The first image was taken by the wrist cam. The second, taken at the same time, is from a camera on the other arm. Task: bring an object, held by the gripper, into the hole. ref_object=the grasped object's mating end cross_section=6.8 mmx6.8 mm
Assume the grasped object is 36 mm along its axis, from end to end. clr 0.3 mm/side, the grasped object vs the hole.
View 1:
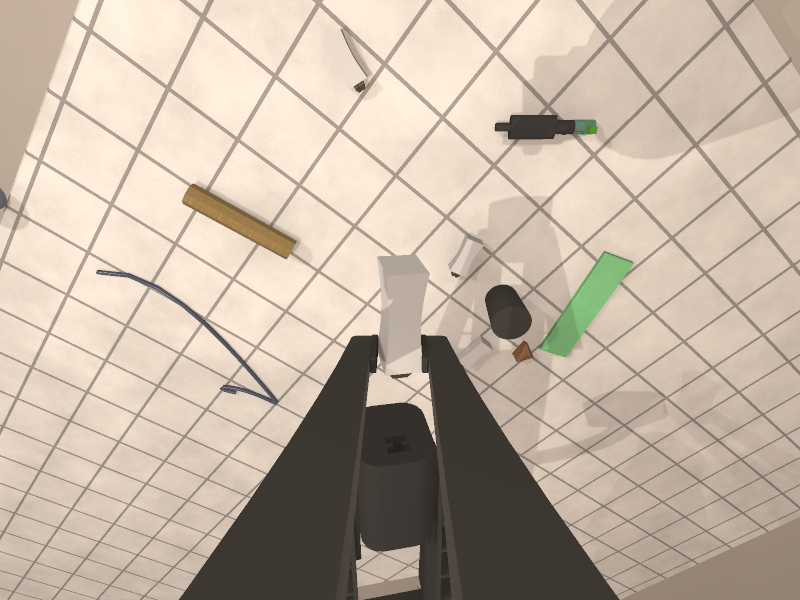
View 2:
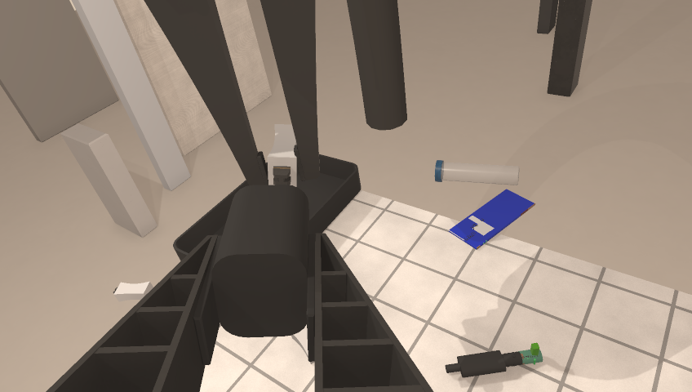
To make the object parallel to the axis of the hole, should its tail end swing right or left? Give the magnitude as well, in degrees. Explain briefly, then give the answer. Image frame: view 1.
Tip at (398, 373)
30 mm back along its center line: (401, 285)
If it were straight, that would be at (398, 284)
The difference has a component of 3.0 px right
At about 3.53 px/mm, that's 3.0 / 3.53 = 0.8 mm
Its tail end leans asin(0.8 / 30) = 2° that way, so its tip points left
=> 2° left

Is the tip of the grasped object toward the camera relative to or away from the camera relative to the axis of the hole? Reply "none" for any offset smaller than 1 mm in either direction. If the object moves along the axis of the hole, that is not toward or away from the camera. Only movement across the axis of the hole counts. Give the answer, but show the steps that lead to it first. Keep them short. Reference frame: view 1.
View 1: tip at (398, 373), hole at (397, 443)
View 2: tip at (281, 180), hole at (273, 207)
Let g be the gap along the axis, d the offset away from view 1's camera, and s the offset to the right in view 1
s ≈ 0.4 mm
In view 1 it looks 20.9 mm out along the axis: 0.74 g + 0.67 d = 20.9
In view 2 it looks 11.2 mm out along the axis: 0.54 g - 0.79 d + 0.3 s = 11.2
Solving: g = 25.3 mm, d = 3.3 mm
=> Away

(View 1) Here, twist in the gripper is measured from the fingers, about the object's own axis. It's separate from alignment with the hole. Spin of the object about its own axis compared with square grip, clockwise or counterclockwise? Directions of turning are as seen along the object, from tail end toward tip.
Counterclockwise

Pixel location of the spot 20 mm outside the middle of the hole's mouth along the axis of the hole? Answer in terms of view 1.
(397, 393)

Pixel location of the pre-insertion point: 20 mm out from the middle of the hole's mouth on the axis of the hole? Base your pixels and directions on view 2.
(277, 179)

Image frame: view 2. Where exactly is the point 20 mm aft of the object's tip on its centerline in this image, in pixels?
(285, 156)

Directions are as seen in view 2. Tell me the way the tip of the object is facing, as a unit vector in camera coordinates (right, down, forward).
[0.03, 0.54, -0.84]

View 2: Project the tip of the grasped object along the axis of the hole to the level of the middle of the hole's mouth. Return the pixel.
(276, 214)

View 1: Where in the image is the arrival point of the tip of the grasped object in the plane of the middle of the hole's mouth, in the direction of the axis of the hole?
(398, 437)
